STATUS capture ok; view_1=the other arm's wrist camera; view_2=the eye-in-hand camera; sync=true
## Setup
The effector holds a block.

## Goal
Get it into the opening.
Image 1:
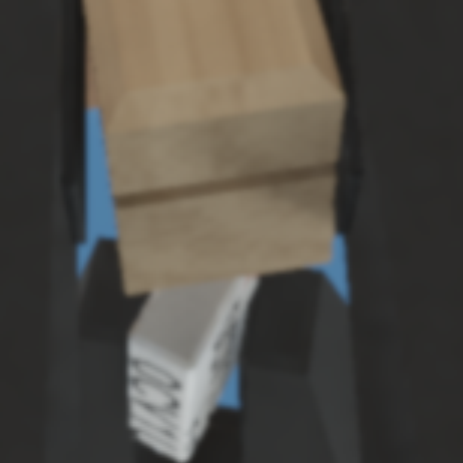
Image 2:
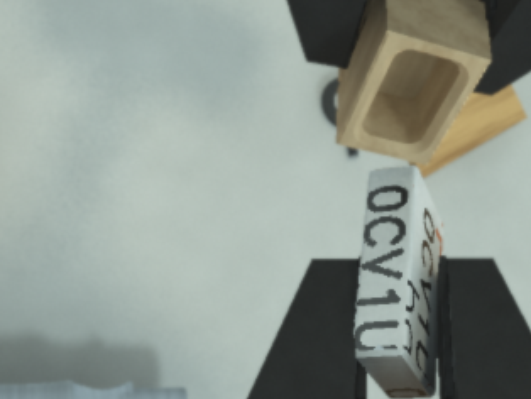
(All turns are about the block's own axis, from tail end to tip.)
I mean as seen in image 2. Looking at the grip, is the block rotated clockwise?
no
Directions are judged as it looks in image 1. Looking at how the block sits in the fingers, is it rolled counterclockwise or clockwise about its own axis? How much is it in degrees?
clockwise, 17°
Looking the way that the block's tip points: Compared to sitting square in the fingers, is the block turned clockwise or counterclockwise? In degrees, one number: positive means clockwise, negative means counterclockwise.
-17
